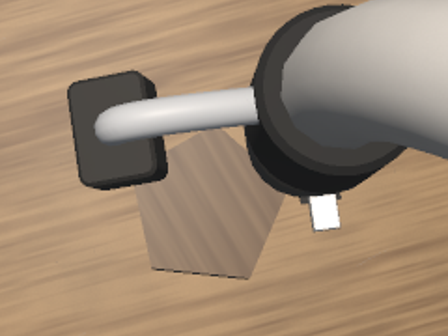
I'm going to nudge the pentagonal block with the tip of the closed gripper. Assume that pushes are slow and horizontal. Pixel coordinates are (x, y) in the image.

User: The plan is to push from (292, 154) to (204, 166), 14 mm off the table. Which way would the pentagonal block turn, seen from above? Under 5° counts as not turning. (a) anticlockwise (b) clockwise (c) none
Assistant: a
